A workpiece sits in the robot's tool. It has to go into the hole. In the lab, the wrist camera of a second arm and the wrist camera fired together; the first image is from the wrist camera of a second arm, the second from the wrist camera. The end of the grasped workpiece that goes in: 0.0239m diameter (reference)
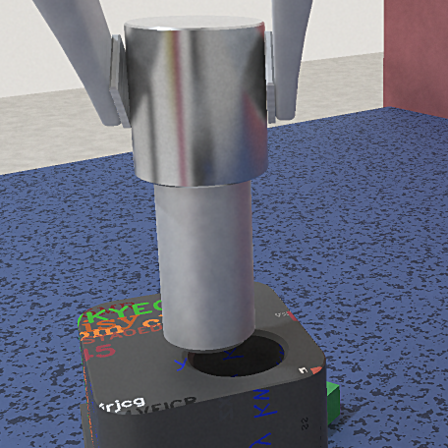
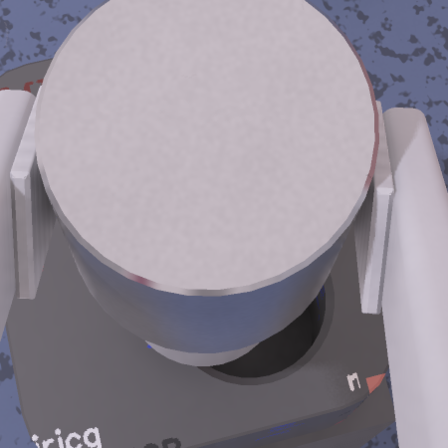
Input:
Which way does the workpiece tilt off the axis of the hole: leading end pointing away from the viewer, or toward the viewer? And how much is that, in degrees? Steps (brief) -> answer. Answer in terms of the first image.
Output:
If it were straight, the workpiece would be seen about 64° from end-on
It's seen about 64° from end-on
Its tail end leans 64 - 64 = 0°
=> 0°

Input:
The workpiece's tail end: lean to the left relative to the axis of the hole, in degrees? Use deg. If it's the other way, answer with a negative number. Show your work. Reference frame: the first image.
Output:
Leading end at [210, 335]
50 mm back along its center line: [201, 152]
If it were straight, that would be at [198, 152]
The difference has a component of 3.2 px to the right
At about 4.1 px/mm, that's 3.2 / 4.1 = 0.8 mm
Its tail end leans asin(0.8 / 50) = 1° that way, so its leading end points to the left
=> -1

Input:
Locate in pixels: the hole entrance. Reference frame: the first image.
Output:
[238, 351]

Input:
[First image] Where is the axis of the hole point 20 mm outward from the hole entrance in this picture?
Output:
[235, 282]

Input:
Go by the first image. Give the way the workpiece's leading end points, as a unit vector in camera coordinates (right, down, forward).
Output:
[-0.01, 0.96, 0.29]

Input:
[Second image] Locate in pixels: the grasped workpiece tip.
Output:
[203, 289]

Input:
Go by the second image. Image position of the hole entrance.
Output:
[249, 298]

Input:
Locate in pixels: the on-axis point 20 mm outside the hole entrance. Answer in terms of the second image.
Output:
[252, 272]

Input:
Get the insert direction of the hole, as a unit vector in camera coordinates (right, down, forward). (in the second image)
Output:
[-0.03, 0.36, 0.93]

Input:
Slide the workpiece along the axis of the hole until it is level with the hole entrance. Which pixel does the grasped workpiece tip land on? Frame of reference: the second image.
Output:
[203, 295]

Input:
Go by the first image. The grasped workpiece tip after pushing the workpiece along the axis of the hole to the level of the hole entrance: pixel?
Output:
[211, 353]
